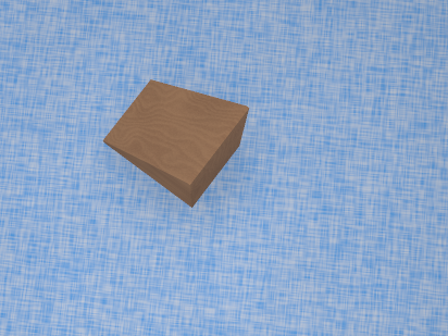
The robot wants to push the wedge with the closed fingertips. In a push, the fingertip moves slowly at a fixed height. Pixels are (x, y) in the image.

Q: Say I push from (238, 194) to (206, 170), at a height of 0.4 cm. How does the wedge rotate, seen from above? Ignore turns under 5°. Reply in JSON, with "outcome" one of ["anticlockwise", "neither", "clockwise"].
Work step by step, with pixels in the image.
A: In the image, it goes mostly left.
The center of mass is at (183, 143). Projected to the push's height, it's at (184, 151).
The push's line passes through the center of mass.
Pushing left, through the center of mass, slides it with almost no turn.
Answer: {"outcome": "neither"}
